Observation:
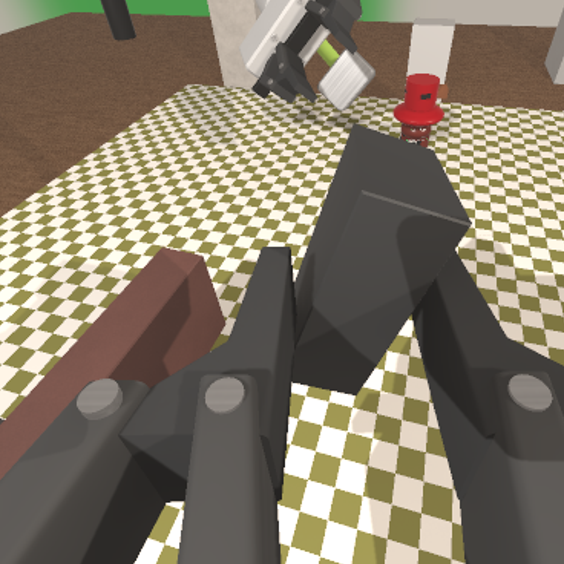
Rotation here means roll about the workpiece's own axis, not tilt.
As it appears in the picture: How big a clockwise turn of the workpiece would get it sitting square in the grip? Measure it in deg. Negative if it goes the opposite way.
-19

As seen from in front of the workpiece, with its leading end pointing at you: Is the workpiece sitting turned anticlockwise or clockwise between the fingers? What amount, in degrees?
anticlockwise, 19°

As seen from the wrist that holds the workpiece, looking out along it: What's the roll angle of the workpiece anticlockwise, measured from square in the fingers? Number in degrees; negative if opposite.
-19

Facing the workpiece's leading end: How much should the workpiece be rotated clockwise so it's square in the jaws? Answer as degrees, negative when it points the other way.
19
